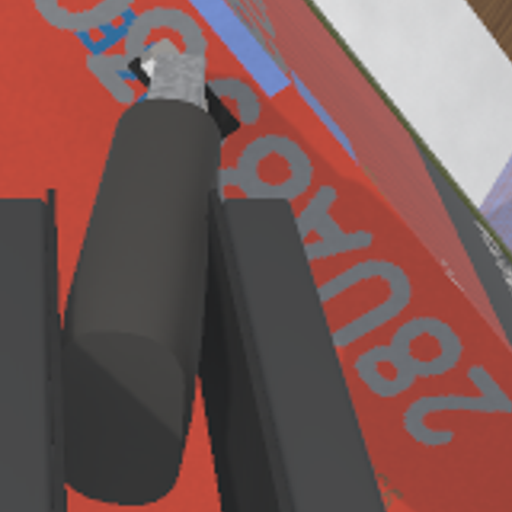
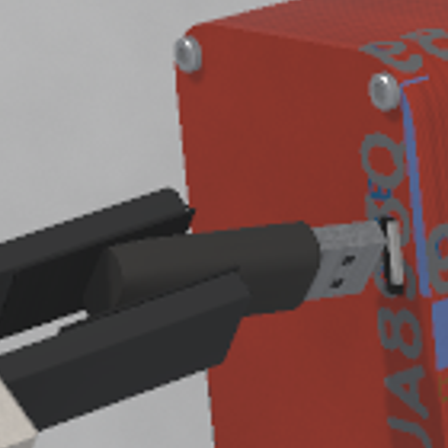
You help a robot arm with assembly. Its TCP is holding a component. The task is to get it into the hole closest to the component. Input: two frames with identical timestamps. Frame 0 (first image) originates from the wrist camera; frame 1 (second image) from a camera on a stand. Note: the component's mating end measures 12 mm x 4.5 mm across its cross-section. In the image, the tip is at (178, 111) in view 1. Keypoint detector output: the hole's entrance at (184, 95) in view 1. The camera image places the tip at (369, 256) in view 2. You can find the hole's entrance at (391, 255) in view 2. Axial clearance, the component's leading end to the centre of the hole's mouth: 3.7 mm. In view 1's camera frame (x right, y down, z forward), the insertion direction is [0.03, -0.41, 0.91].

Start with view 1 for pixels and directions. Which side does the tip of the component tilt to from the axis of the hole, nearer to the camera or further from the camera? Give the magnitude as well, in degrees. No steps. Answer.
3.5° further

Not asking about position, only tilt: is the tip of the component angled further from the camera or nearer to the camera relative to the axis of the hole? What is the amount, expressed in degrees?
3.5° further

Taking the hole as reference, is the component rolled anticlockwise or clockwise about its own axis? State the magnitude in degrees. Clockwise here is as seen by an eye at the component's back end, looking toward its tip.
39.2° clockwise

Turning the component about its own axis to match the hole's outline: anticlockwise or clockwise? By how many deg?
39.2° anticlockwise

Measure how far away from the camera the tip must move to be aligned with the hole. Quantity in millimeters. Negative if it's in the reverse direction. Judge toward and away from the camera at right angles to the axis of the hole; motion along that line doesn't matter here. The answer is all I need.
0

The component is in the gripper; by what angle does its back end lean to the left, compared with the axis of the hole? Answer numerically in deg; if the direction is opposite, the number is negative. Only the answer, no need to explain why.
9.0
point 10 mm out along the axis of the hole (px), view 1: (194, 148)
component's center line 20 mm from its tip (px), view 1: (156, 222)
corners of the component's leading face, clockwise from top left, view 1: (157, 51), (206, 55), (199, 170), (152, 165)
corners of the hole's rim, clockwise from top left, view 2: (378, 214), (397, 219), (405, 297), (386, 292)
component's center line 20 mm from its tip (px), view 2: (252, 271)
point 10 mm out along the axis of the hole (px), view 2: (338, 272)
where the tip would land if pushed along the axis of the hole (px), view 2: (389, 250)
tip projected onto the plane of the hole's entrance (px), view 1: (175, 93)

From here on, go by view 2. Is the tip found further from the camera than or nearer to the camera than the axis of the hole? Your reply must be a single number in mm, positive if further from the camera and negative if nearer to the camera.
0
